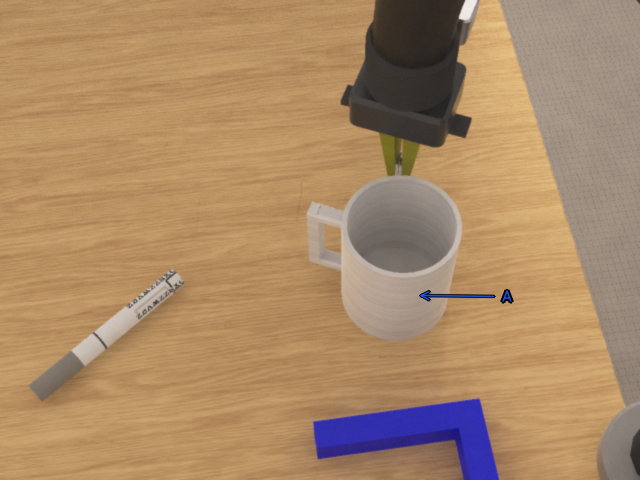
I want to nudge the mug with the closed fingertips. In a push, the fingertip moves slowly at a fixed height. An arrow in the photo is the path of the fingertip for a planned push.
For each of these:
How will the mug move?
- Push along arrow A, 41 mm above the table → It slides, and turns clockwise by about 15° (seen from above).
